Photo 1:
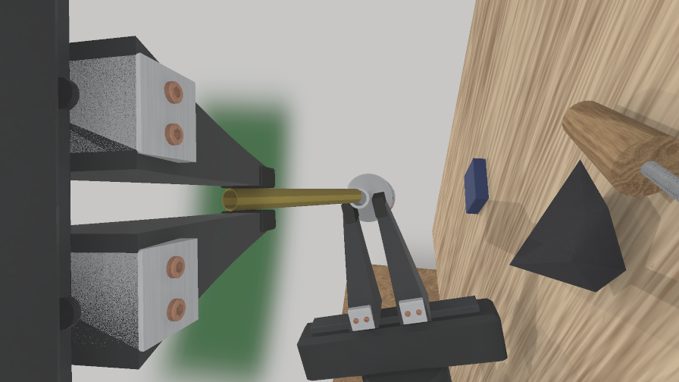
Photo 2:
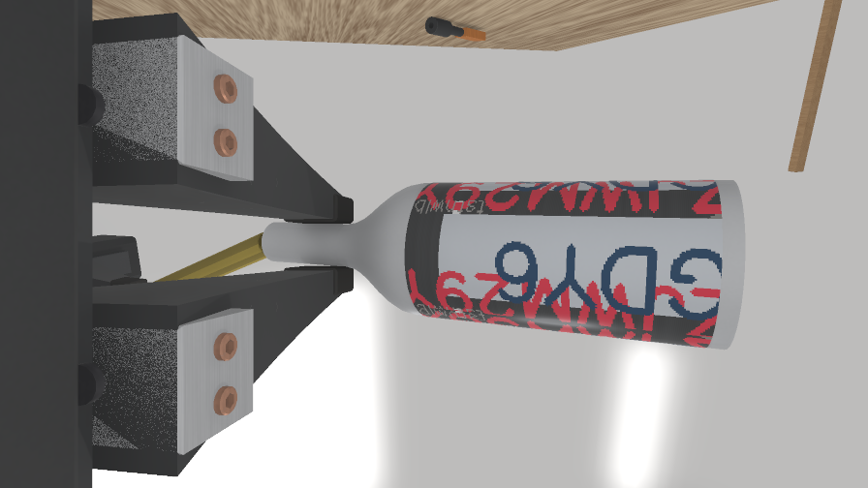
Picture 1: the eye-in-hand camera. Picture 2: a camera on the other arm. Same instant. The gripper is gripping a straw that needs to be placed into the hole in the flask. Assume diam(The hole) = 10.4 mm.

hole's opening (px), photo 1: (358, 198)
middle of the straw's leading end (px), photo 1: (355, 195)
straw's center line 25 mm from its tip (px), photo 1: (335, 196)
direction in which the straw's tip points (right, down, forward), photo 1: [0.50, 0.00, 0.87]
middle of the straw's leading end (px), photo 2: (267, 244)
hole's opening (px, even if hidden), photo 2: (275, 241)
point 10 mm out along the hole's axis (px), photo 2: (254, 240)
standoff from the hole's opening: 5.5 mm
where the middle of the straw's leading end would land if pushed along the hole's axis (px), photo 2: (279, 244)
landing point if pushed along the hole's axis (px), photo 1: (356, 195)
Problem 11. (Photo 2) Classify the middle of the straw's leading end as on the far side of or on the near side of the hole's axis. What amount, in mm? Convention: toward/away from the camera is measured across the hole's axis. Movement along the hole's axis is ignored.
1.9 mm to the far side
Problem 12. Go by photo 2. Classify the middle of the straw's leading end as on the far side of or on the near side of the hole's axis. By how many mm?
1.9 mm to the far side
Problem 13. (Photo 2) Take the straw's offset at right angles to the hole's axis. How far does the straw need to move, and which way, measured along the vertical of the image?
1.0 mm toward the top
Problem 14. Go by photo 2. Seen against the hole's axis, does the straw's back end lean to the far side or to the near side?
far side
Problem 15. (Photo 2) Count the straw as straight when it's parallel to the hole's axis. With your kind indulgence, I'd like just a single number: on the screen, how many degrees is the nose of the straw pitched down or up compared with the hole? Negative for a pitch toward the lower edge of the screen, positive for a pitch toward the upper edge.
+20°
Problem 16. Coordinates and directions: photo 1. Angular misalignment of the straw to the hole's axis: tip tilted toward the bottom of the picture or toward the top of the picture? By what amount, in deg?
1 degree up
